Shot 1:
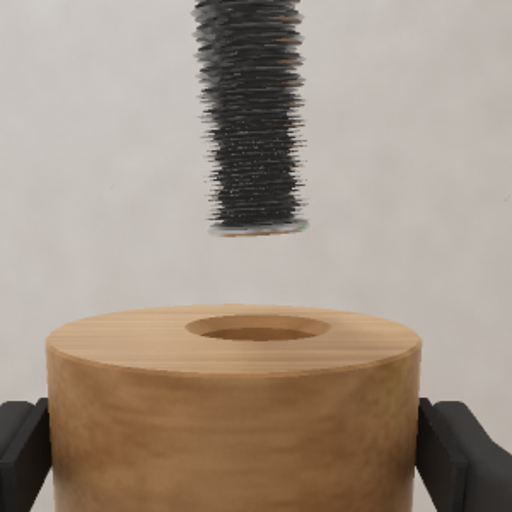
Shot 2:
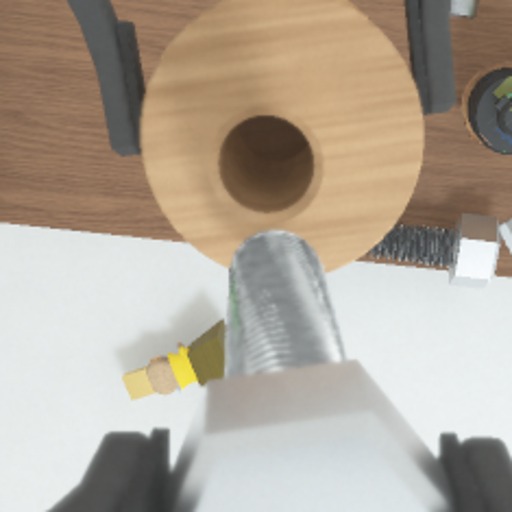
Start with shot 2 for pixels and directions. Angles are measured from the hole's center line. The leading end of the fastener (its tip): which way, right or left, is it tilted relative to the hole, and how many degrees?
Left, 3°
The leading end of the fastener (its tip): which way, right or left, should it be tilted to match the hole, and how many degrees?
Right, 3°
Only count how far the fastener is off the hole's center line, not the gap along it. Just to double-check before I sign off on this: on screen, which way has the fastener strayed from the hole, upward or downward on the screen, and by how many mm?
Downward, 19.9 mm
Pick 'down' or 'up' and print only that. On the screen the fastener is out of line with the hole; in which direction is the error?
down
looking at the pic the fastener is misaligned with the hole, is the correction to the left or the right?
to the left
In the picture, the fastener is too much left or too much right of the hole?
Too much right
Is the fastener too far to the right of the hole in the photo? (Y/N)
Y
